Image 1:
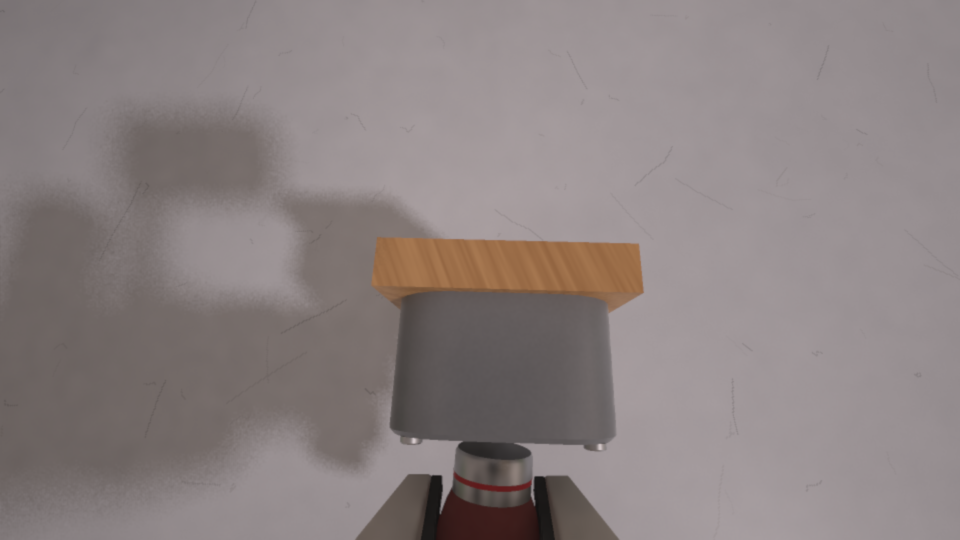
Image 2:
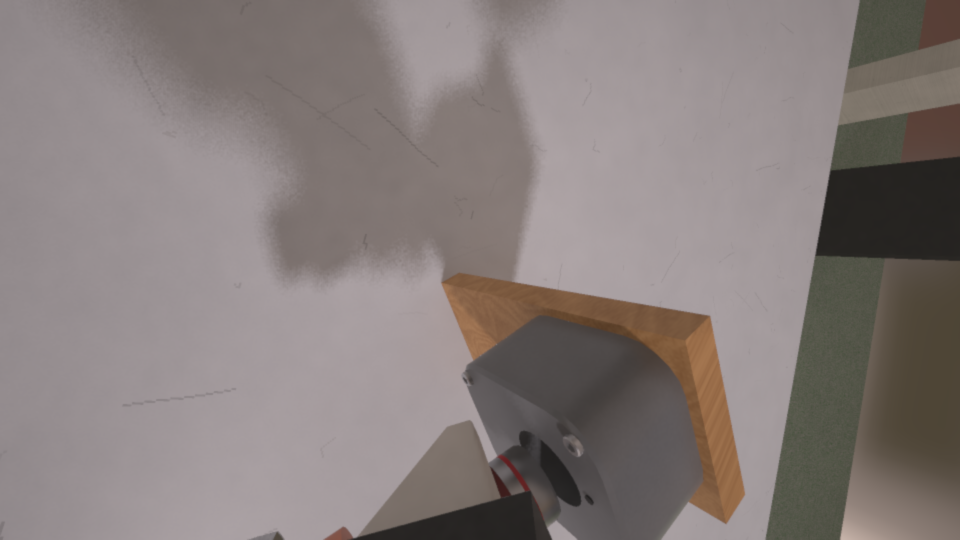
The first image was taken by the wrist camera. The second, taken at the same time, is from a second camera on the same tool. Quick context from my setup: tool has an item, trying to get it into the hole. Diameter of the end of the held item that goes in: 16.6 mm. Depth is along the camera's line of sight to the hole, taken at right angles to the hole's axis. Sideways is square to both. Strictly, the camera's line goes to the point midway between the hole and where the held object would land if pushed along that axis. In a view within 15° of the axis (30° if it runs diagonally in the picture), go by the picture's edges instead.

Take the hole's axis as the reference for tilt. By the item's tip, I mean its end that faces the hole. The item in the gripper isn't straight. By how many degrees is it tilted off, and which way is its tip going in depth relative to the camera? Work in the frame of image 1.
5°, tip toward the camera

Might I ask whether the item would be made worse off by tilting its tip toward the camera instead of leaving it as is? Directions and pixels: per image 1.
Yes

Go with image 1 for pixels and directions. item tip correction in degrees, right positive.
-3

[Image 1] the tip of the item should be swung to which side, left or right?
left
